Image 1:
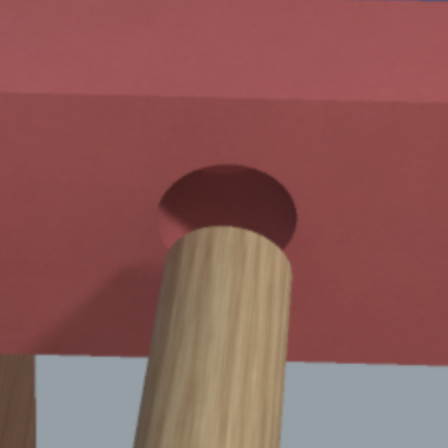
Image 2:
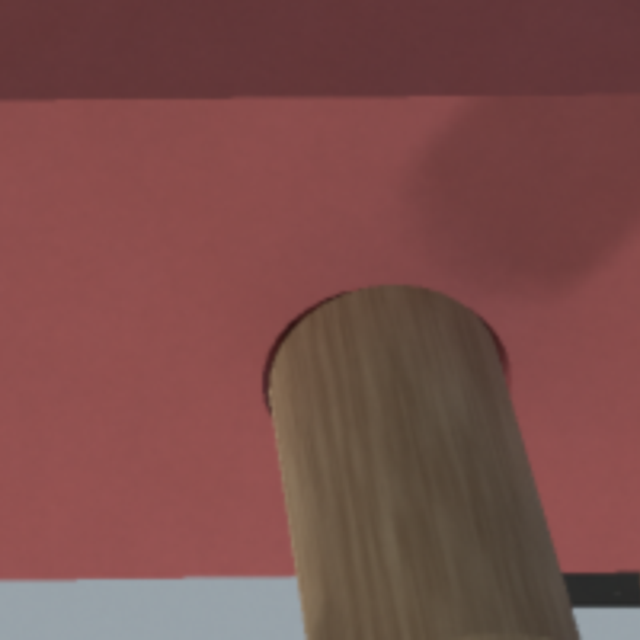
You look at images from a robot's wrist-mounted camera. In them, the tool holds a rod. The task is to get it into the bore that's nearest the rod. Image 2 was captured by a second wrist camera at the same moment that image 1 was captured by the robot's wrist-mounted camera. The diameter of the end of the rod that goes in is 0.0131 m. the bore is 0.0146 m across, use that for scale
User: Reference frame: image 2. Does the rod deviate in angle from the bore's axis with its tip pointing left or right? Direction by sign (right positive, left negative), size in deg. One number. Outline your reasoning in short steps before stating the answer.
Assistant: Tip at [385, 382]
10 mm back along its center line: [410, 496]
If it were straight, that would be at [388, 510]
The difference has a component of 21.9 px right
At about 18.98 px/mm, that's 21.9 / 18.98 = 1.2 mm
Its back end leans asin(1.2 / 10) = 7° that way, so its tip points left
Answer: -7
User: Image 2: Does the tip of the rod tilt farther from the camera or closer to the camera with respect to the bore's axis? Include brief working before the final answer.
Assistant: Tip at [385, 382]
10 mm back along its center line: [410, 496]
If it were straight, that would be at [388, 510]
The difference has a component of 12.1 px closer to the camera
At about 14.02 px/mm, that's 12.1 / 14.02 = 0.9 mm
Its back end leans asin(0.9 / 10) = 5° that way, so its tip points farther from the camera
Answer: Farther
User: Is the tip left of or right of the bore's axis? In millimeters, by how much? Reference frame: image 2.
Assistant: Left, 0.1 mm
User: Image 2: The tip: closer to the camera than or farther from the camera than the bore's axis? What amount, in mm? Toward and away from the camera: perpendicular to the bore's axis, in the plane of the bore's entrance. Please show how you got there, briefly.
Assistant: Image 2: tip at [385, 382], bore at [387, 383]
Image 1: tip at [227, 271], bore at [226, 219]
Let g be the gap along the axis, d the offset away from image 2's camera, and s the offset to the right in image 2
s ≈ -0.1 mm
In image 2 it looks -0.1 mm out along the axis: 0.66 g + 0.75 d = -0.1
In image 1 it looks 5.2 mm out along the axis: 0.65 g - 0.76 d - 0.04 s = 5.2
Solving: g = 3.9 mm, d = -3.5 mm
Answer: Closer, 3.5 mm
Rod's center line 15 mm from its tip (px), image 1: [213, 390]
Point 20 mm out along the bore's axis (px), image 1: [232, 363]
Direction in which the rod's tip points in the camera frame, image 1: [0.14, -0.60, 0.78]
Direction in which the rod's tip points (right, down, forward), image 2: [-0.14, -0.42, 0.90]
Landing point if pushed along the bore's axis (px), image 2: [383, 336]
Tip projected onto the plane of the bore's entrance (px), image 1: [226, 246]
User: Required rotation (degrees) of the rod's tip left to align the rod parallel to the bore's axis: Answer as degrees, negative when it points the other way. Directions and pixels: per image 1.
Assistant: 7
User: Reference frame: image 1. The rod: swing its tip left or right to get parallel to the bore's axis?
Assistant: Left
